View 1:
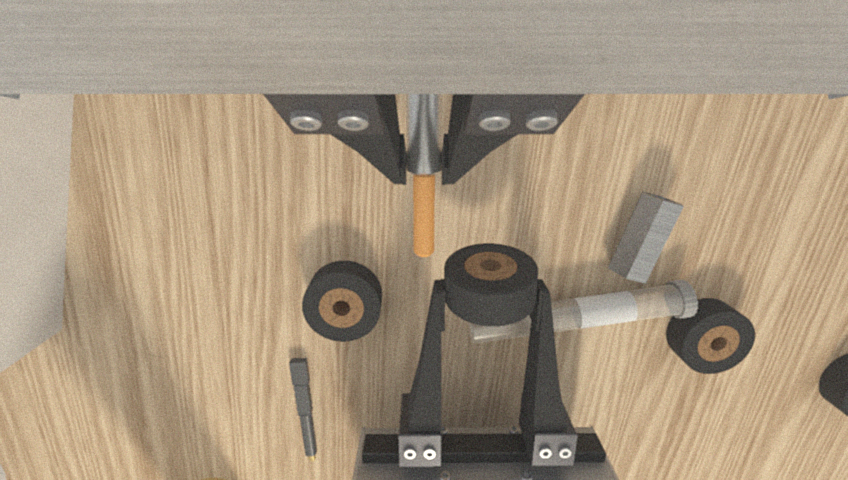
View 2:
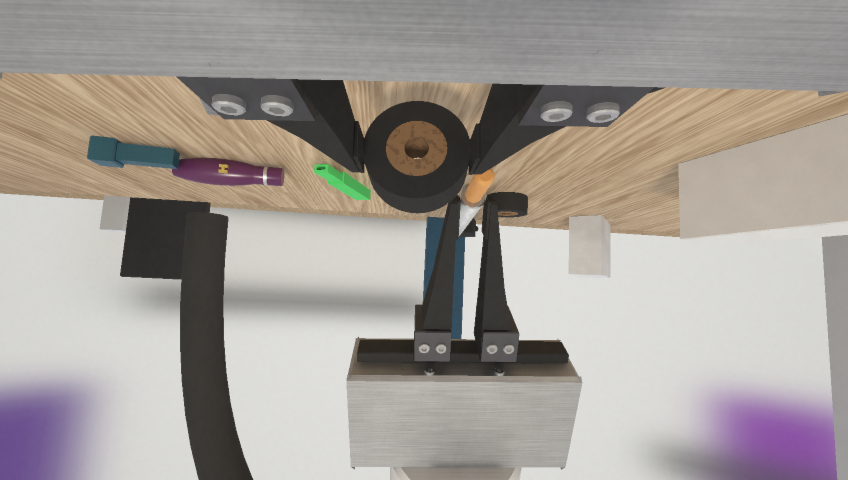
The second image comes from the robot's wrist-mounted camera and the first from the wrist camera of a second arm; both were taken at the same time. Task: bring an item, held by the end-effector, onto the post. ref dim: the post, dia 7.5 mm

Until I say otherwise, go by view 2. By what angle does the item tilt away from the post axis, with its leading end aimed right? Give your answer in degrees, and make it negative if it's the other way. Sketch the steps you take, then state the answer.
Leading end at x=417, y=167
10 mm back along its center line: x=417, y=154
If it were straight, that would be at x=418, y=158
The difference has a component of 2.5 px left
At about 3.0 px/mm, that's 2.5 / 3.0 = 0.8 mm
Its back end leans asin(0.8 / 10) = 5° that way, so its leading end points right
Answer: 5
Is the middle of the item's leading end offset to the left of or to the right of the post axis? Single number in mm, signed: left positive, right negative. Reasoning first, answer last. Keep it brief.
Leading end at x=417, y=167, post at x=485, y=174
Gap along the axis ≈ 4.7 mm
Pushed straight on, it lands at x=417, y=171
Its miss has a component of 65.4 px left
Scale that way ≈ 2.72 px/mm
Offset = 65.4 / 2.72 = 24.0 mm
Answer: 24.0
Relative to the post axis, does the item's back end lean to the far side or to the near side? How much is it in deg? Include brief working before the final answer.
If it were straight, the item would be seen about 18° from end-on
It's seen about 26° from end-on
Its back end leans 26 - 18 = 8° to the far side, so its leading end points to the near side
Answer: Far side, 8°
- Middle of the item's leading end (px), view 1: x=490, y=265
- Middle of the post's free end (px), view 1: x=424, y=254
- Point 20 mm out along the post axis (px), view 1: x=424, y=301
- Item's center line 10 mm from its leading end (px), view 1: x=489, y=287
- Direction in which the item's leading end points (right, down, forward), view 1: [-0.04, -0.87, -0.49]
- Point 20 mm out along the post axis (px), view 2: x=496, y=156
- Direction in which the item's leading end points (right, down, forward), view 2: [0.01, 0.28, 0.96]
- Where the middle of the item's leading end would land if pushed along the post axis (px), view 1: x=491, y=253
